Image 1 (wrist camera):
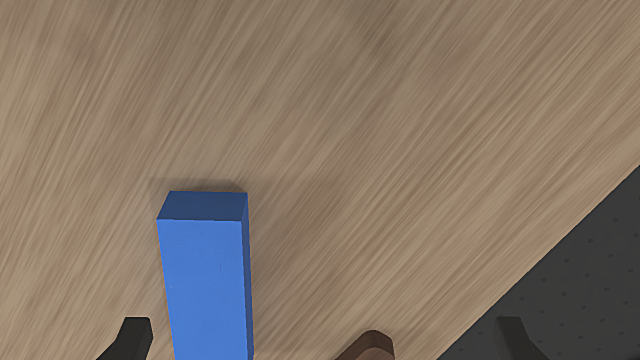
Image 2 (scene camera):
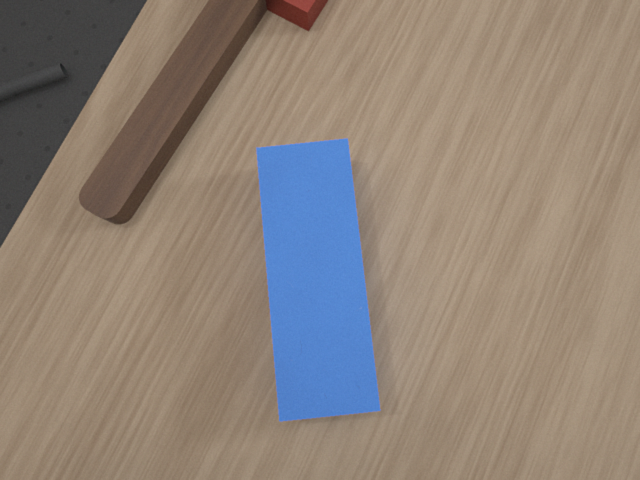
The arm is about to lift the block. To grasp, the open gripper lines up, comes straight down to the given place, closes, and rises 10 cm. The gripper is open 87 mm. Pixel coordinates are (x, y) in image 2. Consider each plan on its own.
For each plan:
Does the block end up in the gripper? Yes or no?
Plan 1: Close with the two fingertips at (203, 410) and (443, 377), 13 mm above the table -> Yes
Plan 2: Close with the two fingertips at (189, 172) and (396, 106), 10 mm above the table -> No
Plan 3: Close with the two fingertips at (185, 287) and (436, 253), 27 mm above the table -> No
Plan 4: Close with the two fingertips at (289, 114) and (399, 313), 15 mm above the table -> No
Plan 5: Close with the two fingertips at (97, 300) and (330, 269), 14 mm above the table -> No
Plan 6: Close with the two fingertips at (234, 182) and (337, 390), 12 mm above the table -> No
